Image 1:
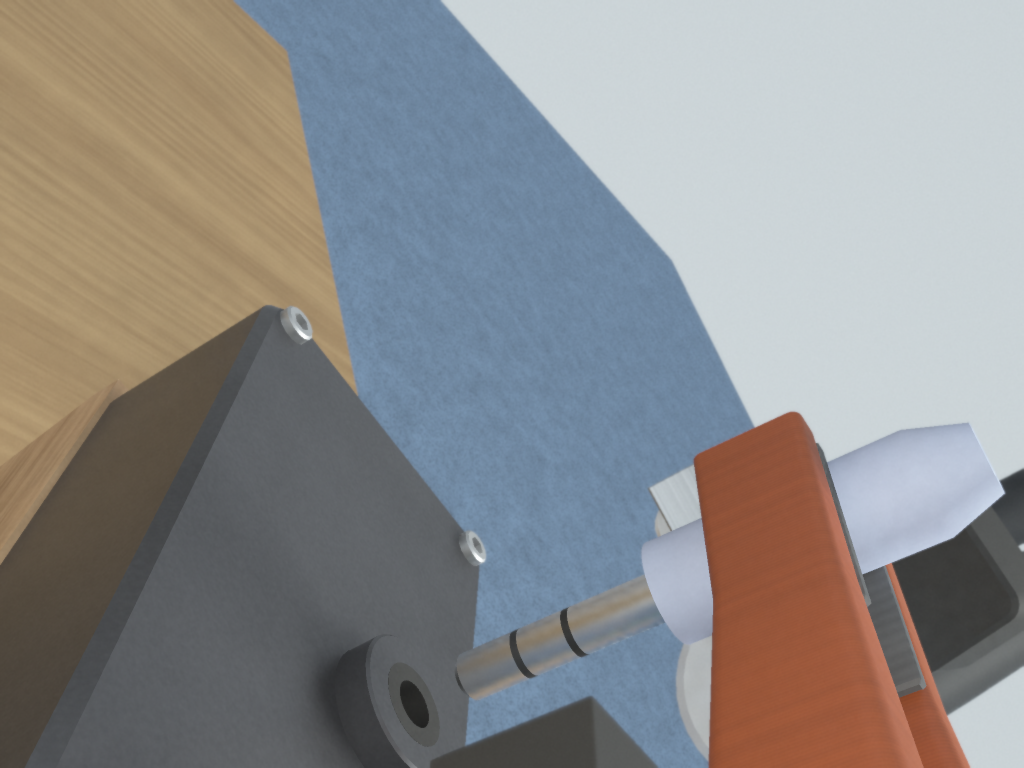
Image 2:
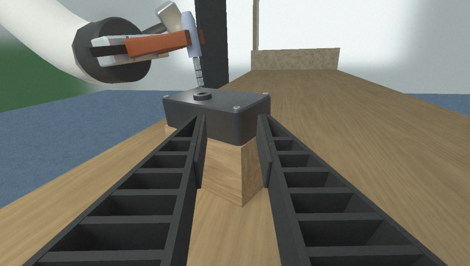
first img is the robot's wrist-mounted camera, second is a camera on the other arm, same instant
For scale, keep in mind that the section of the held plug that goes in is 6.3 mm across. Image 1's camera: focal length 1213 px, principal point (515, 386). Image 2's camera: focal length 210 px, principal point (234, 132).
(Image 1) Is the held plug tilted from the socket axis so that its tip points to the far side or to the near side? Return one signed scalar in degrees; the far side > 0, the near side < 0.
+3
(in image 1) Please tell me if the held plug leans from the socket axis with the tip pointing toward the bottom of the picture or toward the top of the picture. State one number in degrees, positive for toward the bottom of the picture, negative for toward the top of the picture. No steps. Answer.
-3
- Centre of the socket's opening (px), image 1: (414, 704)
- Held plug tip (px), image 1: (464, 679)
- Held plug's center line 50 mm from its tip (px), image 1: (819, 528)
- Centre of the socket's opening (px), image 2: (202, 93)
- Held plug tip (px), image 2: (201, 86)
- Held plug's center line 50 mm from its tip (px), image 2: (191, 35)
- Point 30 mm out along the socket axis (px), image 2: (198, 64)
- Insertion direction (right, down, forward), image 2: [0.08, 0.91, 0.42]
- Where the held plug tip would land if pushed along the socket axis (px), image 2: (202, 93)
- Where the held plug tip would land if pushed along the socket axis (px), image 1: (414, 703)
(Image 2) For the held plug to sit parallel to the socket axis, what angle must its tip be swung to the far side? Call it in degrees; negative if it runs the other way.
+3
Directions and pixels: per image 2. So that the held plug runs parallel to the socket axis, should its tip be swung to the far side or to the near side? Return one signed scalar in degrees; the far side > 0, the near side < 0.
+3
